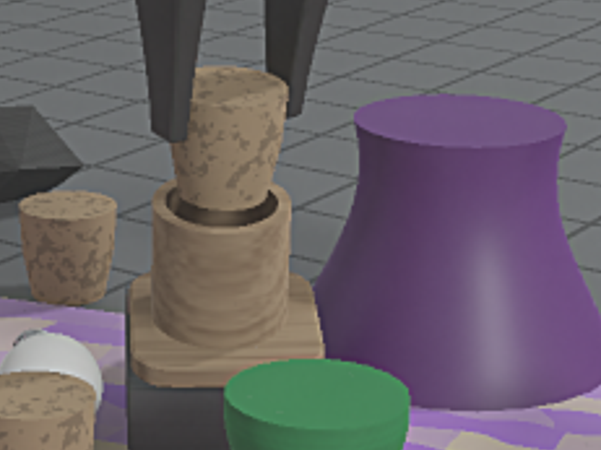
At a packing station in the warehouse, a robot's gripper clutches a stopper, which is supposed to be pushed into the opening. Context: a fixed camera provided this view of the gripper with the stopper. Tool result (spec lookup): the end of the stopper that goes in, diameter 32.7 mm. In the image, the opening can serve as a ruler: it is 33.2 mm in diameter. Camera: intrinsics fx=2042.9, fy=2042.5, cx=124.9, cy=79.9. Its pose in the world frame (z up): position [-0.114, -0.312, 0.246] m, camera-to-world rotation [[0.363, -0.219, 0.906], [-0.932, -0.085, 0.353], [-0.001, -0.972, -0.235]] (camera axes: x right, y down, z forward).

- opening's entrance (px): (221, 201)
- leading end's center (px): (222, 192)
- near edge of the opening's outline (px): (221, 227)
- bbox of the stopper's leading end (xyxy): [178, 175, 266, 210]
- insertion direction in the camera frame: [0.00, 0.92, 0.40]
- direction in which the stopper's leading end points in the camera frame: [-0.03, 0.94, 0.34]
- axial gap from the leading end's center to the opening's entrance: 2.1 mm
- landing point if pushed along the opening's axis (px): (222, 199)

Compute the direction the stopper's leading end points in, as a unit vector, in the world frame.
[0.09, 0.07, -0.99]

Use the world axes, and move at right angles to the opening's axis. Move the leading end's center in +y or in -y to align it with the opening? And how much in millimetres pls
-y, 0.4 mm

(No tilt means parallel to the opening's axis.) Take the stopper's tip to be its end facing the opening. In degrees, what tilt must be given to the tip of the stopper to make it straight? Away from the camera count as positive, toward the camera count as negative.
+4°

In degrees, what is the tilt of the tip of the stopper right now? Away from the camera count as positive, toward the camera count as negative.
-4°

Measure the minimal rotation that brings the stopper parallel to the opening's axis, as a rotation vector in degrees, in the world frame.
[0, -4, 0]

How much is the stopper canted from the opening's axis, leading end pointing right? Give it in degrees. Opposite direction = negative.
-1
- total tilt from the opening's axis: 4 degrees
